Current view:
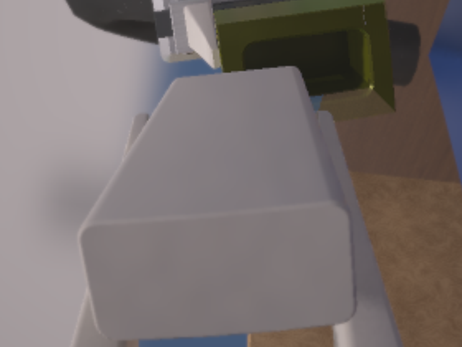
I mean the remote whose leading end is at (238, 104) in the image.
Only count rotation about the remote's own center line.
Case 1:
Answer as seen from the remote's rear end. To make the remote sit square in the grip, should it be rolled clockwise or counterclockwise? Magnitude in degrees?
Clockwise, 6°
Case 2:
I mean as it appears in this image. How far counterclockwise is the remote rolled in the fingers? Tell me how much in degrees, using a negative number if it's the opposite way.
+6
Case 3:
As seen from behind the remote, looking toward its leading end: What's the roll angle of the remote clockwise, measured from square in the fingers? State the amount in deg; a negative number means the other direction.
-6
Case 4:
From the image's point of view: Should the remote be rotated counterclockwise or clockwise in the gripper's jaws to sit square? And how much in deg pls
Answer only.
Clockwise, 6°
